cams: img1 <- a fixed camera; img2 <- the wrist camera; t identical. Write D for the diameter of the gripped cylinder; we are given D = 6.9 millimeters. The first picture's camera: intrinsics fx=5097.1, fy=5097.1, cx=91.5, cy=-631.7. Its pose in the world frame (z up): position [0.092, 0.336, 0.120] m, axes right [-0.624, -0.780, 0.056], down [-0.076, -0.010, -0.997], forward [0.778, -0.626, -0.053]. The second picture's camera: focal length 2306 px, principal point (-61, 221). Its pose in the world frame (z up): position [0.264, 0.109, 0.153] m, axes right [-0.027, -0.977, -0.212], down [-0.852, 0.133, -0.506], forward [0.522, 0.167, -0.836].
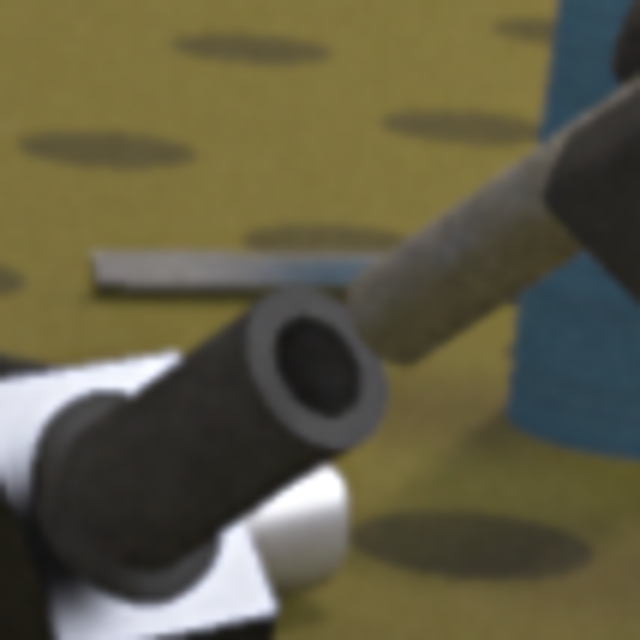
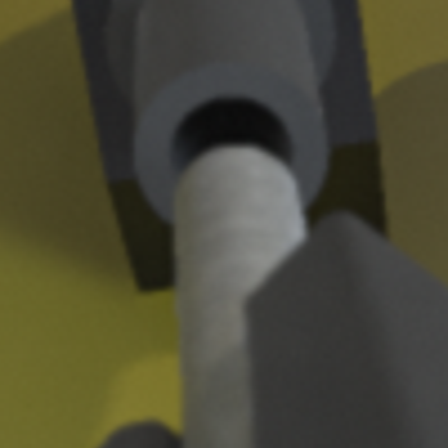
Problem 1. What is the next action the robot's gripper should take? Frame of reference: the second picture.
It's lined up and straight, so slide it straight in.
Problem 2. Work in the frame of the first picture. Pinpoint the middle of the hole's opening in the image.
(318, 366)
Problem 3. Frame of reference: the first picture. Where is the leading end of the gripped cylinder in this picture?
(390, 317)
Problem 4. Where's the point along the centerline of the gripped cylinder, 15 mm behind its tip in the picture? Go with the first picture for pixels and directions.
(531, 219)
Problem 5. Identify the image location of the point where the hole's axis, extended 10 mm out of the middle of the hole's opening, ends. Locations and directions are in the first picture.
(408, 304)
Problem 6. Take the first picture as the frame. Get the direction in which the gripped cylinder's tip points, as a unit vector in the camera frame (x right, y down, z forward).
[-0.56, 0.53, 0.64]
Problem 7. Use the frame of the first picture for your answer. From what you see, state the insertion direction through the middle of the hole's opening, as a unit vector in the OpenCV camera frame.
[-0.55, 0.53, 0.65]
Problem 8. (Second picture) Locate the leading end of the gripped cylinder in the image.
(235, 204)
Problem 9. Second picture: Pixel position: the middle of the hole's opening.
(230, 153)
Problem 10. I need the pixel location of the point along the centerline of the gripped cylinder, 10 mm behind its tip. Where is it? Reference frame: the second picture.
(243, 278)
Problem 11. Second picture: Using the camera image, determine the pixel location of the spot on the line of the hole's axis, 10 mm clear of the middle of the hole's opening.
(236, 219)
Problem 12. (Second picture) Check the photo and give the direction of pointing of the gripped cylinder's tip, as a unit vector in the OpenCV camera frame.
[0.08, -0.39, 0.92]
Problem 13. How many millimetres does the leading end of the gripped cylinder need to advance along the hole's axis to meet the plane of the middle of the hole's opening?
8.0 mm
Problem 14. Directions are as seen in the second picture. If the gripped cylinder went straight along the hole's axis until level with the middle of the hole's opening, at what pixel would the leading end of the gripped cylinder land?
(231, 153)
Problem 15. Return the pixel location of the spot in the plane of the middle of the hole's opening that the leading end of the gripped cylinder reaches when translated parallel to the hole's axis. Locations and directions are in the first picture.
(318, 366)
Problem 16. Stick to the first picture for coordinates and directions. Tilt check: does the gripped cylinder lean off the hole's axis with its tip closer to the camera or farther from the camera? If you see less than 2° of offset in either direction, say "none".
none
